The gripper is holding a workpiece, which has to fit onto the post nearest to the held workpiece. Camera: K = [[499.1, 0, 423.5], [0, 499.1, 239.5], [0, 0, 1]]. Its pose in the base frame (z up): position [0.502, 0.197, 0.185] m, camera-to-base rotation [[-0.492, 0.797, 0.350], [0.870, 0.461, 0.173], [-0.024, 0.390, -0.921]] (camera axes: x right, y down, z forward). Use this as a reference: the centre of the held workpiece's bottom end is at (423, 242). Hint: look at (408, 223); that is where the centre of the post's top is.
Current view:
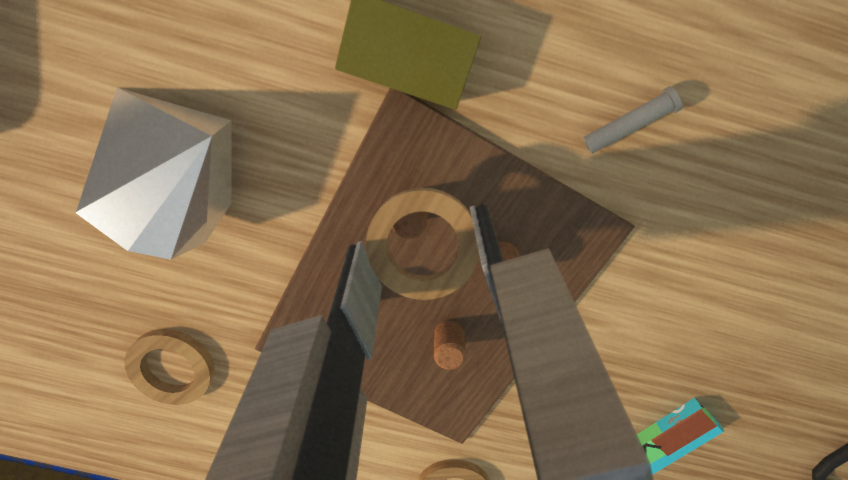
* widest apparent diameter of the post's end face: 29 px
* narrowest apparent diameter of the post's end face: 27 px
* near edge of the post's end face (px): (409, 209)
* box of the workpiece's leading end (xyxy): [368, 188, 478, 293]
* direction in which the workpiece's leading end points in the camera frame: [0.06, -0.27, 0.96]
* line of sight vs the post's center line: 21°
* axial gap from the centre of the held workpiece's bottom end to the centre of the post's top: 5.7 mm
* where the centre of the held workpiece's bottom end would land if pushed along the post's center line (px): (423, 235)
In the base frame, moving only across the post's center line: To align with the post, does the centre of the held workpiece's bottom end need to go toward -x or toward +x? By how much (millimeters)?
-x, 1.5 mm
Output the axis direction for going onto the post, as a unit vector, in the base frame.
[0.00, 0.00, -1.00]
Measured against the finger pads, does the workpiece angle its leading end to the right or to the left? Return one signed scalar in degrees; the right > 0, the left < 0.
0
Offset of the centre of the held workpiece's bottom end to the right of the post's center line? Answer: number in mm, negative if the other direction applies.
+5.8
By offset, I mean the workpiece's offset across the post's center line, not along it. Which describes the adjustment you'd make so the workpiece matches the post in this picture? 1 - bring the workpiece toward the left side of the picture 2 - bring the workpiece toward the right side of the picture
1
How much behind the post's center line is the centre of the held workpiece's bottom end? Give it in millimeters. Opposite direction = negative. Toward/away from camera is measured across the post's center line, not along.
+4.2
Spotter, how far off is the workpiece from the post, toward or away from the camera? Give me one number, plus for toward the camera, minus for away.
-4.2 mm
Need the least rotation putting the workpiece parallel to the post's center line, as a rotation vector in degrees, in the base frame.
[-5, 5, 0]
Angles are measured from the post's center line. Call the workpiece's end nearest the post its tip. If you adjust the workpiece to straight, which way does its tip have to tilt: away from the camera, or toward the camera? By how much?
Toward the camera, 7 degrees
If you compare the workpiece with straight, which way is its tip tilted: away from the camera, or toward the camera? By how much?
Away from the camera, 7 degrees
